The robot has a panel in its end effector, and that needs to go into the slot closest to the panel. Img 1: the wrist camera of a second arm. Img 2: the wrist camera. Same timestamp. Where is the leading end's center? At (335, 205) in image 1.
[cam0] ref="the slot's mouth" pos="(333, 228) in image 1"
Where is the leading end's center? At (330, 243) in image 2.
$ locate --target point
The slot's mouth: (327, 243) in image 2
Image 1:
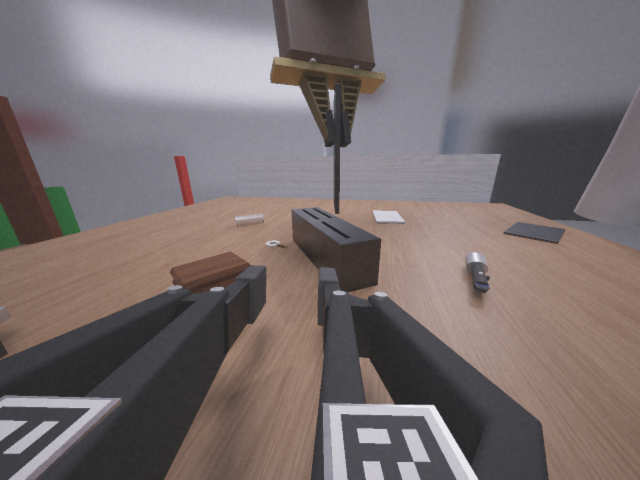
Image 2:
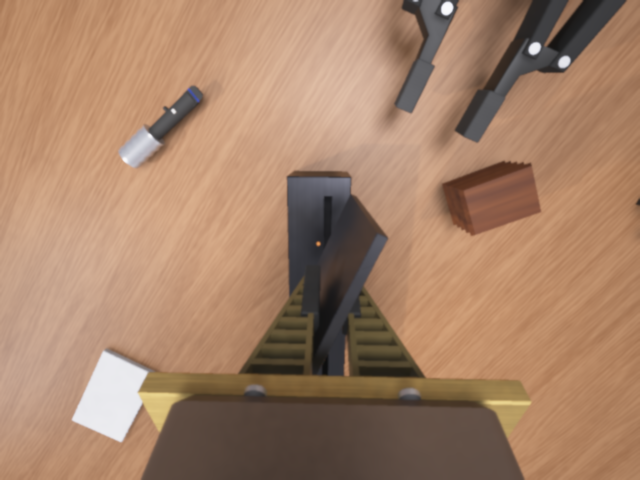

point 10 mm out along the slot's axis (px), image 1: (333, 218)
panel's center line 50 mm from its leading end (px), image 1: (336, 141)
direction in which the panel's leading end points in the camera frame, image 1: [0.02, 0.94, 0.35]
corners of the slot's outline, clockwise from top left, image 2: (324, 196), (331, 196), (329, 287), (323, 287)
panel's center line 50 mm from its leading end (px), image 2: (333, 280)
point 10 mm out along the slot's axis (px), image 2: (327, 248)
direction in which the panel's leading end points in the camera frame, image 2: [0.01, -0.26, 0.96]
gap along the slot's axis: 22.4 mm
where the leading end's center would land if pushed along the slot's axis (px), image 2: (330, 232)
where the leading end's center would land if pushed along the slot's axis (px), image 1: (335, 231)
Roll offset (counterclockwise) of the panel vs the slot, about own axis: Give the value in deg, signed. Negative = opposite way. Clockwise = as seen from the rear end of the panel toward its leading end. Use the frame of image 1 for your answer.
-24
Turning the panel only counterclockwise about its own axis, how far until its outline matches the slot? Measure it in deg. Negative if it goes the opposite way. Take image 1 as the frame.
24
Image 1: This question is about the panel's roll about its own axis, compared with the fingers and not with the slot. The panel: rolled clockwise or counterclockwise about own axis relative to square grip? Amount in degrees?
clockwise, 24°
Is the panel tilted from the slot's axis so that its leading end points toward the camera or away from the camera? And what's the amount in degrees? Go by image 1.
away, 1°
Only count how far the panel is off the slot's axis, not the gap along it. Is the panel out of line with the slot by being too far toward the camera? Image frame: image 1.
Yes
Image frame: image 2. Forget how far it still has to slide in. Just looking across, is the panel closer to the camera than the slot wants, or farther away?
closer
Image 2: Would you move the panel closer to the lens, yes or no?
No
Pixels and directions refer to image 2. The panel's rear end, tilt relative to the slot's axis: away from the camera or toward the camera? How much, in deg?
toward, 1°
